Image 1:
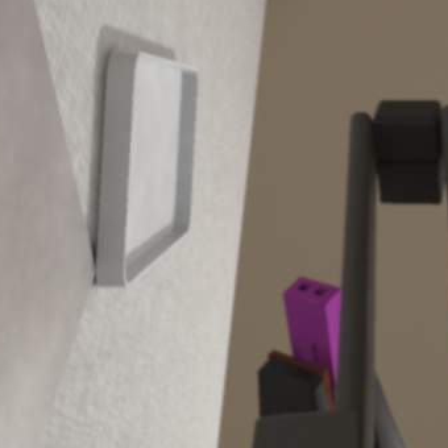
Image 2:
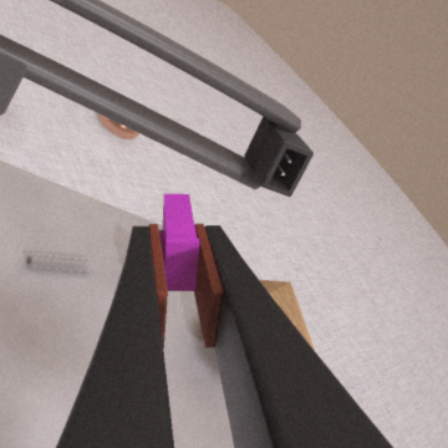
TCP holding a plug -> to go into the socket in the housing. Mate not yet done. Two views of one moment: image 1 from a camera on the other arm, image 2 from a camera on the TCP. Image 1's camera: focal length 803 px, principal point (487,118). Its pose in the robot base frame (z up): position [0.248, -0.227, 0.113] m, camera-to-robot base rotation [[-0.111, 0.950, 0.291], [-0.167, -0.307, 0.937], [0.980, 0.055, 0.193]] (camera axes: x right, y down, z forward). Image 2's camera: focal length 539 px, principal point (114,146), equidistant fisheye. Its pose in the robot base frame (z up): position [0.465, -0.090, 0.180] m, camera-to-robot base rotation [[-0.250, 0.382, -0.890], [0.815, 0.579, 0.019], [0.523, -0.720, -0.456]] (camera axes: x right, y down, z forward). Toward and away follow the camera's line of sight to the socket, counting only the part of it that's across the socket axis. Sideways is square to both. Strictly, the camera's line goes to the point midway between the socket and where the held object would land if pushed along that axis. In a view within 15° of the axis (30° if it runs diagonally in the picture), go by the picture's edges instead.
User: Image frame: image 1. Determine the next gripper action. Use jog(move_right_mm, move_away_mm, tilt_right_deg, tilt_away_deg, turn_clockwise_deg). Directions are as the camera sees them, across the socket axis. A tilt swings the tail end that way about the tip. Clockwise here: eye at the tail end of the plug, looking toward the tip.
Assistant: jog(25.9, 21.5, 1, 3, 21)
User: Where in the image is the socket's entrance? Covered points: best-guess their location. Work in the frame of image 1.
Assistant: (413,192)
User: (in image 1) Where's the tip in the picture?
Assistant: (312,289)
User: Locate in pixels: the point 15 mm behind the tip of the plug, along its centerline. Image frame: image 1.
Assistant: (319,341)
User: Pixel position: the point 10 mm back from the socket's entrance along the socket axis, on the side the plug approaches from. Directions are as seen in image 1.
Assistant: (415,225)
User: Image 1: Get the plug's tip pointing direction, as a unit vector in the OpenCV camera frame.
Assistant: [-0.01, -0.89, -0.45]
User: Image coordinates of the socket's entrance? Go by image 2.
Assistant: (288,170)
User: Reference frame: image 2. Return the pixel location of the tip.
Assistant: (175,212)
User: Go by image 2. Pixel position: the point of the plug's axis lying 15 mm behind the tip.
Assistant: (178,241)
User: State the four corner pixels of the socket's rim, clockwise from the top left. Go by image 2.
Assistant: (286,147), (307,156), (289,191), (268,184)
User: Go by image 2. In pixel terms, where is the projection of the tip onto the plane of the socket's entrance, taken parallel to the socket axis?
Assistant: (172,199)
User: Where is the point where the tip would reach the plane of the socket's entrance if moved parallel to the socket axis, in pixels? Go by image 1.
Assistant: (307,262)
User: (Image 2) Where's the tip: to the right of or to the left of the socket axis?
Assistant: left
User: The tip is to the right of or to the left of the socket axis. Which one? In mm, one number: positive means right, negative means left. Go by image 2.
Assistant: -32.9
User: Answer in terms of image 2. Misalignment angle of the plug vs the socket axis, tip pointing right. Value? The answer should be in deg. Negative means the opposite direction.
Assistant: 2
